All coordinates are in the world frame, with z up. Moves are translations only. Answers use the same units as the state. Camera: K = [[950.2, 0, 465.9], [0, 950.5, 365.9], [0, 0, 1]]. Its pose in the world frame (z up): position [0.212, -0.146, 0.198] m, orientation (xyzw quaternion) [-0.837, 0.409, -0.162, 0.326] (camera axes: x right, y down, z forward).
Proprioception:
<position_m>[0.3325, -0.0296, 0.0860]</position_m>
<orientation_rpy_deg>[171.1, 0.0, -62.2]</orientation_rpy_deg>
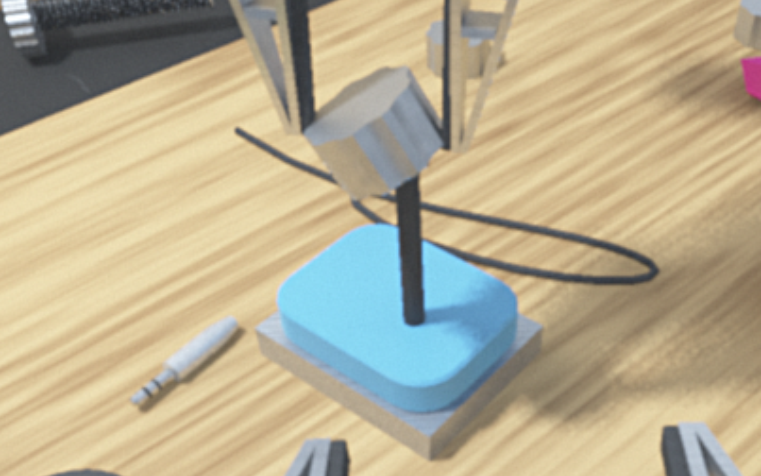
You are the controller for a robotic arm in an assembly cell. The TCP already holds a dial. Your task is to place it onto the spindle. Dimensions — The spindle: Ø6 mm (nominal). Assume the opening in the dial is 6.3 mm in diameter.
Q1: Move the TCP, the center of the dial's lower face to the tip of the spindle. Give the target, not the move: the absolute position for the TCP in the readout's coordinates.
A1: [0.3441, -0.0224, 0.0725]
